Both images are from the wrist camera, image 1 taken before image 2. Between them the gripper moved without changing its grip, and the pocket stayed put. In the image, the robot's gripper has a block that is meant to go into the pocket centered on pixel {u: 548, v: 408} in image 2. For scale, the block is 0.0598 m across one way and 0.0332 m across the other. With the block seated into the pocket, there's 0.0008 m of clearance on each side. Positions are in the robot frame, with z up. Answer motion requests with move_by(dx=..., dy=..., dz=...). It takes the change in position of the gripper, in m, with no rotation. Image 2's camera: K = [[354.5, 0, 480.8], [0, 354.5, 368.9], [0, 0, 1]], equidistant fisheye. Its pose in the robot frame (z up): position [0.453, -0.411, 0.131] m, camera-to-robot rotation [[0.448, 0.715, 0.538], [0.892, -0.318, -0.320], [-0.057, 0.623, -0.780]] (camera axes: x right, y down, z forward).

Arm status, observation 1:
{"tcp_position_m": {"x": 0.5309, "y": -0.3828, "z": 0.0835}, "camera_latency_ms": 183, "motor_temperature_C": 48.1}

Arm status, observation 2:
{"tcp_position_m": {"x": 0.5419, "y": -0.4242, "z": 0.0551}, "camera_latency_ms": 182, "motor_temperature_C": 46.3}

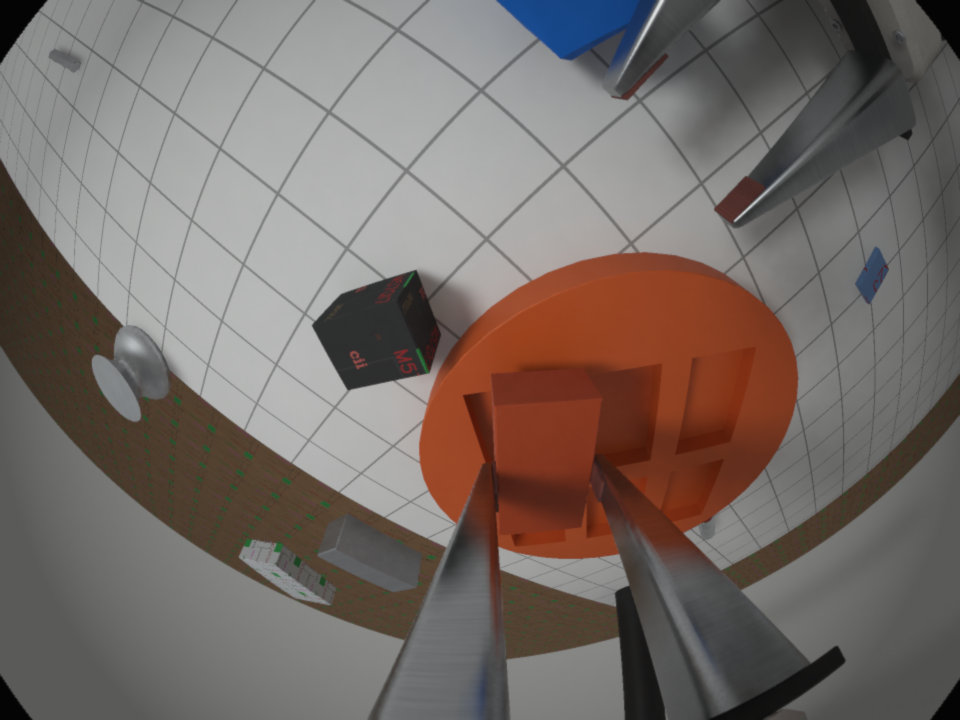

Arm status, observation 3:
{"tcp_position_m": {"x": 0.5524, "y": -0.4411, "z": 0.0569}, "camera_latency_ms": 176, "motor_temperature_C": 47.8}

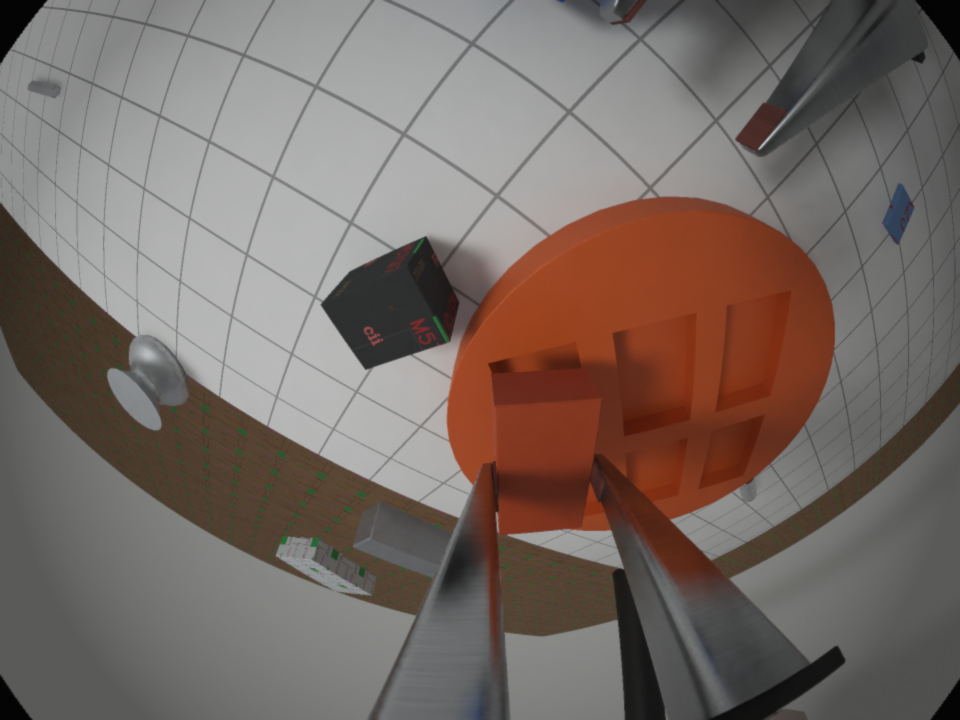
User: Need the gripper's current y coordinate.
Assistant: -0.4411
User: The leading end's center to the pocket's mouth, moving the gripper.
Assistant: move_by(dx=0.0029, dy=0.0059, dz=-0.0177)
